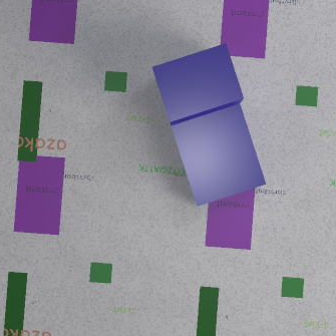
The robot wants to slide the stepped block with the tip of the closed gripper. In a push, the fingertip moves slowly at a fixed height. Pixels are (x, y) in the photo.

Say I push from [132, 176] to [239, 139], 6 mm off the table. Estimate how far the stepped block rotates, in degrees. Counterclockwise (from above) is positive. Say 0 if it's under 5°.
51
